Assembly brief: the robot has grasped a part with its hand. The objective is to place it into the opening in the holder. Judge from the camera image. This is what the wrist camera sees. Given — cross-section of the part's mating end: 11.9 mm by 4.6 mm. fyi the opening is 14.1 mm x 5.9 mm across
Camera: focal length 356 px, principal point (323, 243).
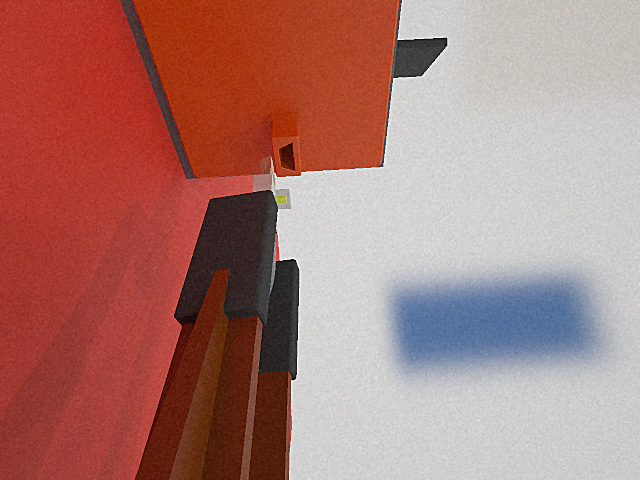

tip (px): (268, 167)
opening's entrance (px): (286, 158)
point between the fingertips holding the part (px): (259, 239)
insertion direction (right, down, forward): [-0.07, -0.72, 0.69]
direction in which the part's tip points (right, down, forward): [-0.07, -0.74, 0.67]
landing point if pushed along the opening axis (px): (268, 157)
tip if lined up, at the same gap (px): (286, 167)
